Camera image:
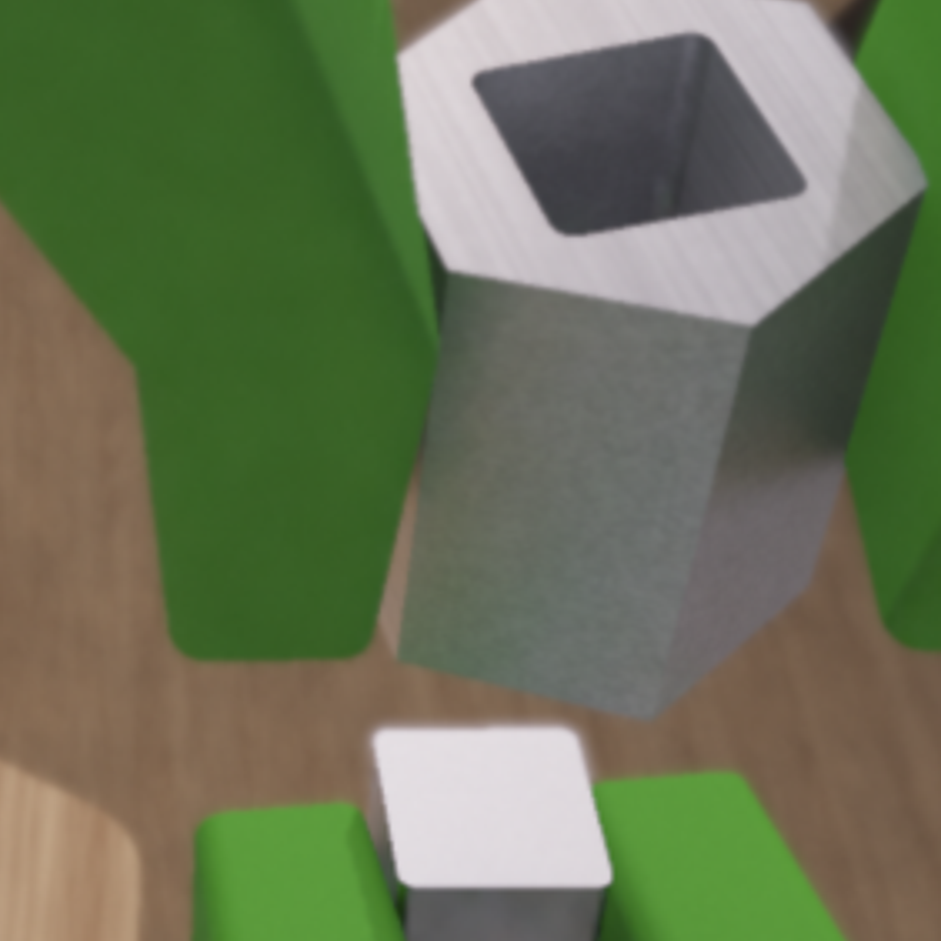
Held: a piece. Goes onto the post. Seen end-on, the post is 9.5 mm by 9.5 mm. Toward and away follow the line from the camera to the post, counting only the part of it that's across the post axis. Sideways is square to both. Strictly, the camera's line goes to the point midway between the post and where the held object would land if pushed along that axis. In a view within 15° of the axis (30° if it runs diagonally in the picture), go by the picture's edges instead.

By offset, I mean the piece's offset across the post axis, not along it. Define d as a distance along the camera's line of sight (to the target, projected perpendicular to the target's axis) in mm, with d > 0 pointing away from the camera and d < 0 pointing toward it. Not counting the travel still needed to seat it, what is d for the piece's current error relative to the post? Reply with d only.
4.4
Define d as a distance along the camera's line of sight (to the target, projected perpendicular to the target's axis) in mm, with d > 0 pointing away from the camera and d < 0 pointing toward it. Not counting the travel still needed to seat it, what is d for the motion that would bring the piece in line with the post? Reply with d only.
-4.4
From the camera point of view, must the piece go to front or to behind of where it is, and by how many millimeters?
To front, 4.4 mm
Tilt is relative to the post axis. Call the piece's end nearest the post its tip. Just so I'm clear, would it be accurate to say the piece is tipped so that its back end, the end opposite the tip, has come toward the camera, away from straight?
Yes
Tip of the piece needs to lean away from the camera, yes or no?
No
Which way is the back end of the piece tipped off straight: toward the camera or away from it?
The back end is tipped toward the camera.
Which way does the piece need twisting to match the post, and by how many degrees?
Clockwise, 12°
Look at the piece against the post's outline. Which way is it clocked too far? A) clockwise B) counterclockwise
B
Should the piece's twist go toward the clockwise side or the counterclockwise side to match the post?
clockwise
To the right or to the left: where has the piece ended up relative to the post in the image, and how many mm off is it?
To the right, 1.2 mm
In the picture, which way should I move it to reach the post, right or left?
left
